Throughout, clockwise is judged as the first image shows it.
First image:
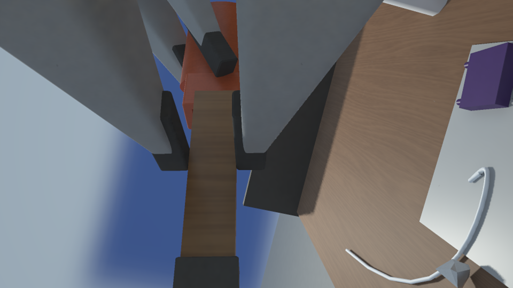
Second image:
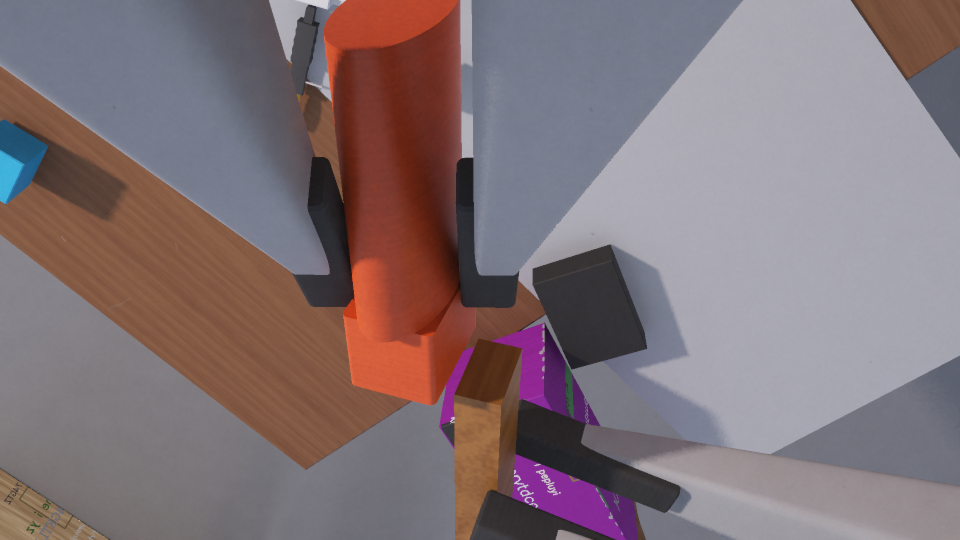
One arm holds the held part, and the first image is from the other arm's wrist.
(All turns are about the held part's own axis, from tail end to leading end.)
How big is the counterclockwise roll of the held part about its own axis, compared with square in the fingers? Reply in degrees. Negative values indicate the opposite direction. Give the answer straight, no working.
19
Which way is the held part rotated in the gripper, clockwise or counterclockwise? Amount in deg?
Counterclockwise, 19°
